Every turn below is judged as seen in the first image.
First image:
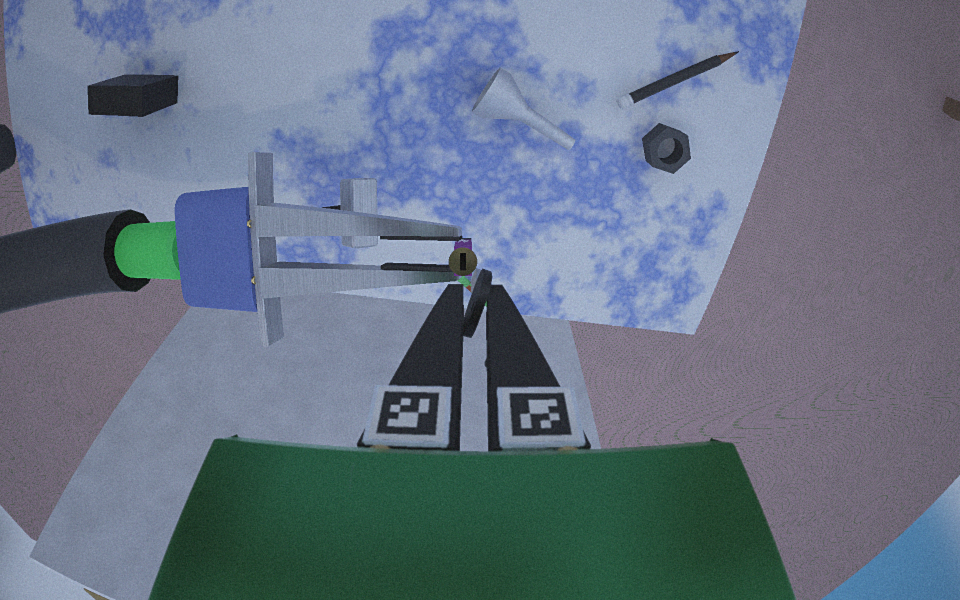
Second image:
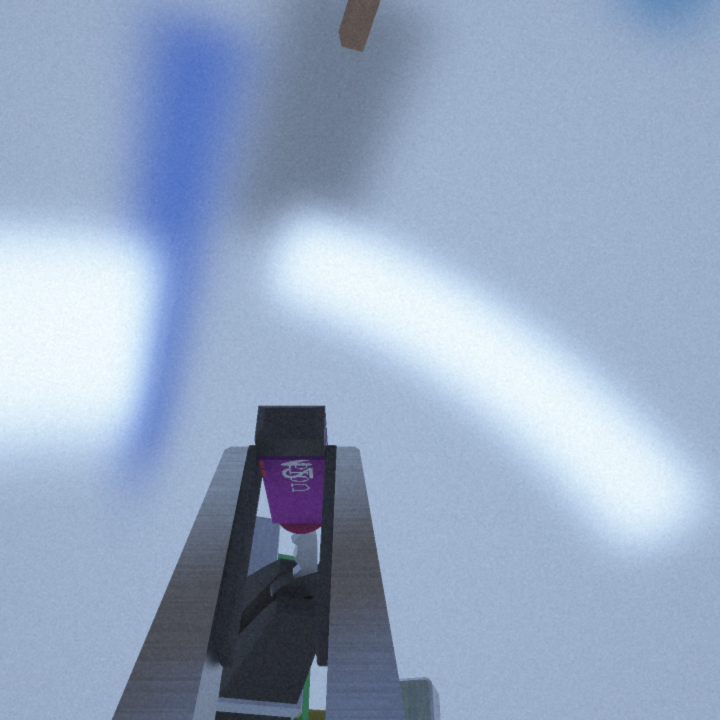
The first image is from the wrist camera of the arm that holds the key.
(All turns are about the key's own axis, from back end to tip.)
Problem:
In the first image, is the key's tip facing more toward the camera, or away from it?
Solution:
away
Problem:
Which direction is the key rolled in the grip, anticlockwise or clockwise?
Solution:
clockwise
